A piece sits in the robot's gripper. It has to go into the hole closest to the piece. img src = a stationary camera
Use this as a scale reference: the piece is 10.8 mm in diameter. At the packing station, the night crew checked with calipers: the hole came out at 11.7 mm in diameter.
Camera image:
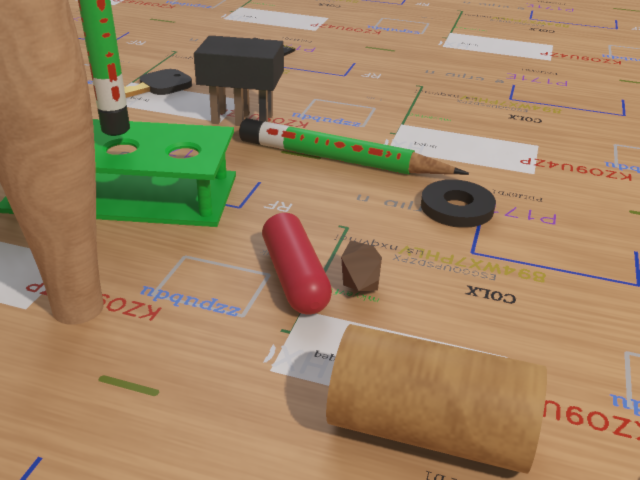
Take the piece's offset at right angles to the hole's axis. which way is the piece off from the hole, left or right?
left
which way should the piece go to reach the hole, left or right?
right
